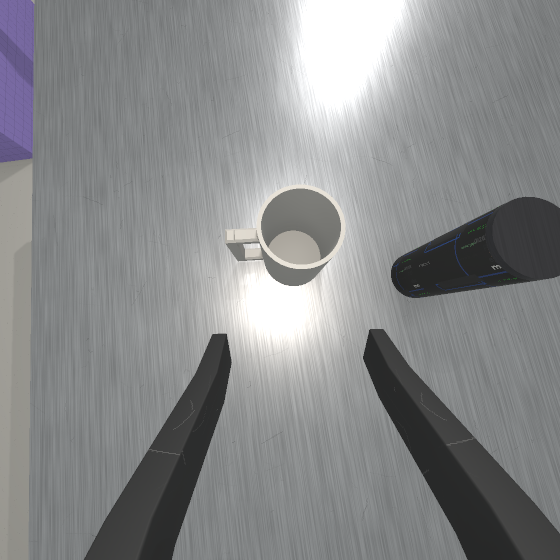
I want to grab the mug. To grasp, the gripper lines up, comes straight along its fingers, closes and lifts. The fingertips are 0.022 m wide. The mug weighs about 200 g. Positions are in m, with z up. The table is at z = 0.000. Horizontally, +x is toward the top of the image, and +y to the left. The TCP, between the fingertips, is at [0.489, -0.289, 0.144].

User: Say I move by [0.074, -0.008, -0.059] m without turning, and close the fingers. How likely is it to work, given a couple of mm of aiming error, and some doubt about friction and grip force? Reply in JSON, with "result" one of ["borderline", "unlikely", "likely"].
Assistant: {"result": "likely"}

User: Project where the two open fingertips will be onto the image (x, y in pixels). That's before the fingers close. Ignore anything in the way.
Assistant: [256, 246] and [343, 244]
